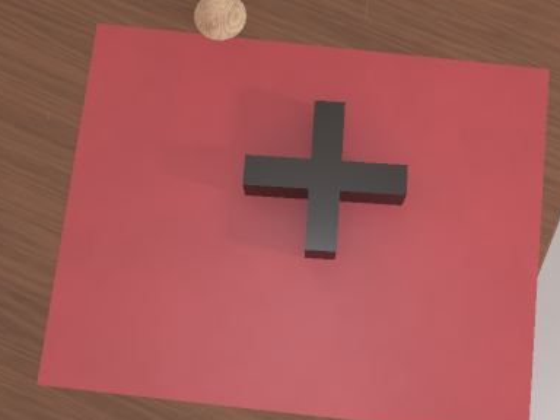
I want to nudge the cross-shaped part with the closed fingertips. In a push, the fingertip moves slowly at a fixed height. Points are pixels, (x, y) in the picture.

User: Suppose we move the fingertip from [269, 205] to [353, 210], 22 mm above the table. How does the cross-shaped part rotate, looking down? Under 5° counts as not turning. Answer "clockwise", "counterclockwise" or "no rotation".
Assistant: counterclockwise
